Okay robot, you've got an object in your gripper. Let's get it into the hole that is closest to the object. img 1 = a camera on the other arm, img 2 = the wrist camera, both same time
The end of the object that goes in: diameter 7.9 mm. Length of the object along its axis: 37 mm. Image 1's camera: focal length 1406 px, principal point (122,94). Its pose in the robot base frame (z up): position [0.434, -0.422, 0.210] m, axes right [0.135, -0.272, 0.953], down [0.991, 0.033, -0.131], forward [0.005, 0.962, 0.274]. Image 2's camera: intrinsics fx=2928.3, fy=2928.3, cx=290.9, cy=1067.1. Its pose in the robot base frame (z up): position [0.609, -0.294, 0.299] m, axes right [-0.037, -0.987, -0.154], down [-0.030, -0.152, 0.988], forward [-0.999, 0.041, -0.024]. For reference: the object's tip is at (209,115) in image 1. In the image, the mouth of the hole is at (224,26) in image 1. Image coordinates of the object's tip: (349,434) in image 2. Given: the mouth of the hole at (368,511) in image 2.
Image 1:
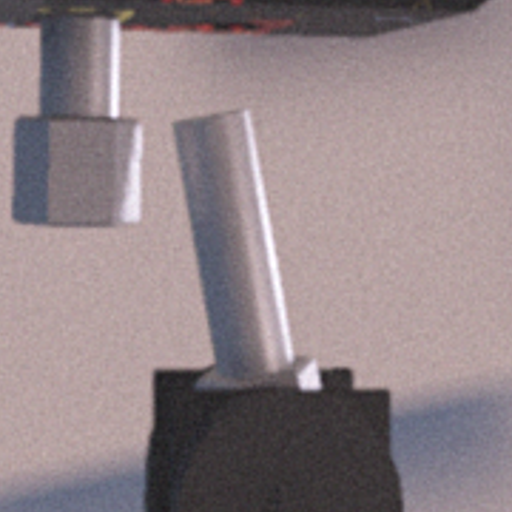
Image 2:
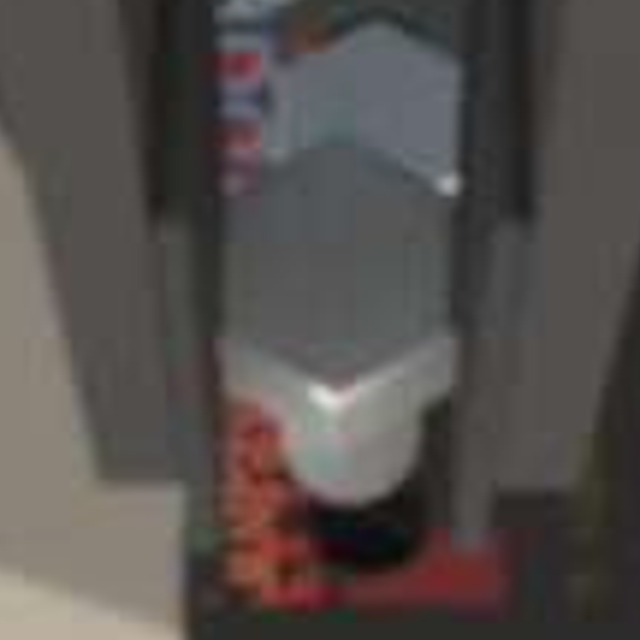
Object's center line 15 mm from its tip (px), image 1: (235,259)
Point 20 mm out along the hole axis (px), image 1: (221,221)
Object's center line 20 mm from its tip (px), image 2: (343,354)
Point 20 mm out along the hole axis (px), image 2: (373,375)
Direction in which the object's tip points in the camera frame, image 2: [0.04, -0.01, 1.00]
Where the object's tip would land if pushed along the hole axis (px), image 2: (348,493)
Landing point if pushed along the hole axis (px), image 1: (211,26)
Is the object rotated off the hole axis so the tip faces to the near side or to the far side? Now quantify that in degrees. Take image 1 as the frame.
3° to the near side
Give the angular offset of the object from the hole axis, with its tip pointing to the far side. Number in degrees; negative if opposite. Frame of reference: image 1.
-3
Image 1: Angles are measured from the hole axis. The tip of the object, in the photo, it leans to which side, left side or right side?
left
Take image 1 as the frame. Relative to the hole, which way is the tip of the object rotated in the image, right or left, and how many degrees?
Left, 11 degrees
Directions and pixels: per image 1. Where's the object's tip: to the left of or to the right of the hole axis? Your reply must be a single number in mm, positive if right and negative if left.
-1
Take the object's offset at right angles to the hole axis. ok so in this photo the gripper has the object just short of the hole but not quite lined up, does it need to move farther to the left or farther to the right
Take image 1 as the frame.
farther to the right
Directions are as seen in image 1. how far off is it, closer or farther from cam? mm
farther, 1 mm
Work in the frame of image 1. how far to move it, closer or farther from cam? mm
closer, 1 mm
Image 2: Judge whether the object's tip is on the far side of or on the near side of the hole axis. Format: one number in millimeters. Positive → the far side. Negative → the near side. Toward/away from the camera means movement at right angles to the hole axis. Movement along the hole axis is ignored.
1
